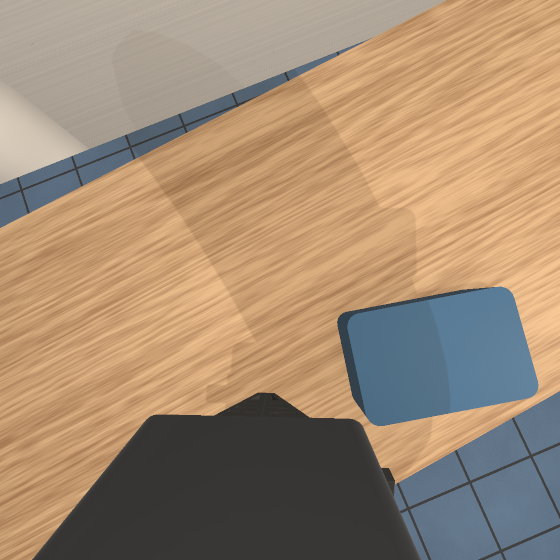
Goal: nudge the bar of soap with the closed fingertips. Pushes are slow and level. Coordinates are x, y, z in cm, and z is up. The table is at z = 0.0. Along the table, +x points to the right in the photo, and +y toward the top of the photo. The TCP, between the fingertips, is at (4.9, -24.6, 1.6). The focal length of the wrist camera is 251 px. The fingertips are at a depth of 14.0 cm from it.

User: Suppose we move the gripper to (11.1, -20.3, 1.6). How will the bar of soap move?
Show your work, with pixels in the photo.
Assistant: The push goes from (266, 399) to (375, 322).
In the photo, it goes mostly right.
The center of mass is at (426, 350). Projected to the push's height, it's at (430, 351).
The push's line passes above the center of mass.
Pushing right, above the center of mass, turns it clockwise.
Answer: It slides, and turns clockwise by about 15° (seen from above).
